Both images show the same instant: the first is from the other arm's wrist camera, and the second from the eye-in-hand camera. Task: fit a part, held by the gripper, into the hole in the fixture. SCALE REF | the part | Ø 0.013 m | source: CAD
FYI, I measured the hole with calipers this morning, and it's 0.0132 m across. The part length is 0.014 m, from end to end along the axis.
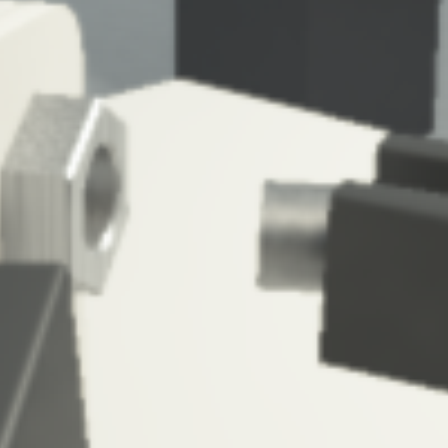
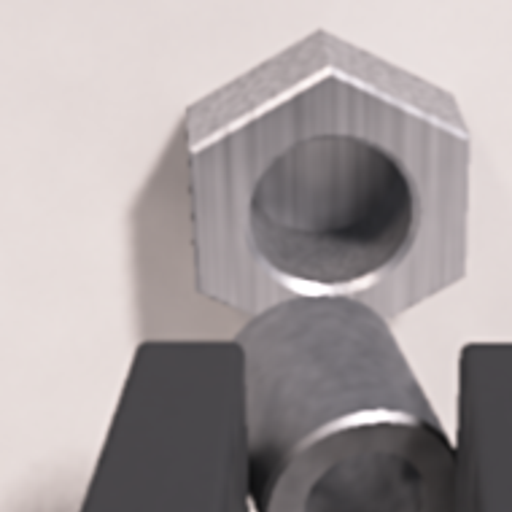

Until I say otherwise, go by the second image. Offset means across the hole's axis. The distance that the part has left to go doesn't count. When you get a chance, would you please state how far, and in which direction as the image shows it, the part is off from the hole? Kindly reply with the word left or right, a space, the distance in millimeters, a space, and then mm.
left 3.8 mm

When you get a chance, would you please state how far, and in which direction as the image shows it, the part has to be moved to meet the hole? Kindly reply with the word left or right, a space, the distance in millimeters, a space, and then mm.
right 3.8 mm

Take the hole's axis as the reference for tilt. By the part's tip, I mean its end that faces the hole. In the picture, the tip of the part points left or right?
left

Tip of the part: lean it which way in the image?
Right

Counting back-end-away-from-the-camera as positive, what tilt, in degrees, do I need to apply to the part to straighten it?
-3 degrees

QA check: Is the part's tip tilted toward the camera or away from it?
The tip is tilted 3° toward the camera.

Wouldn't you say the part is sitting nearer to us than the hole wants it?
No
